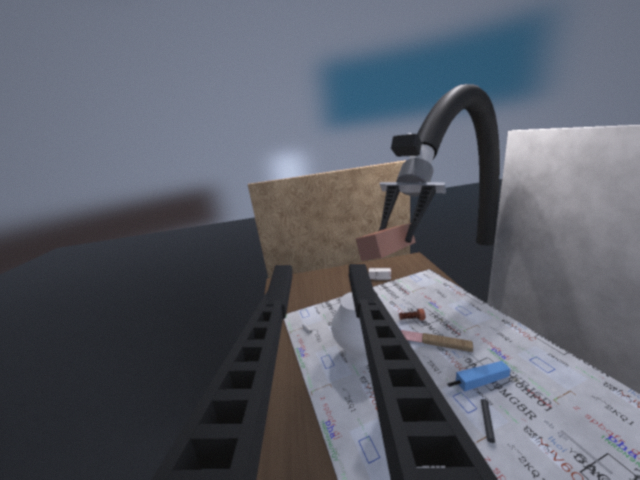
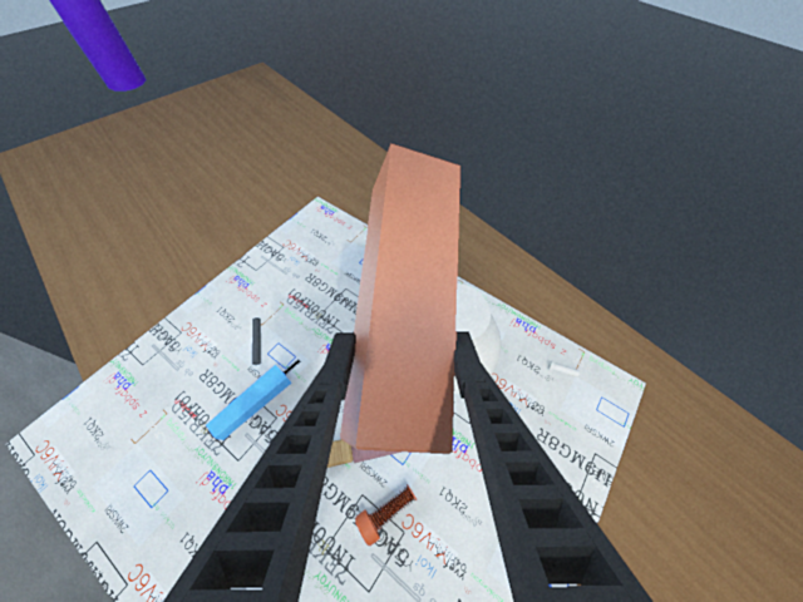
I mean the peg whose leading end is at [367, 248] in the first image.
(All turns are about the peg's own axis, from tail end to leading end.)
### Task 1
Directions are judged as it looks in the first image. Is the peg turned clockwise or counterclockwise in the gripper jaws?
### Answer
Counterclockwise

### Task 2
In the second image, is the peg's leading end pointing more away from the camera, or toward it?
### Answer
Away

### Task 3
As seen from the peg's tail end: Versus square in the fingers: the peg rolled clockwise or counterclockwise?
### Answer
Clockwise
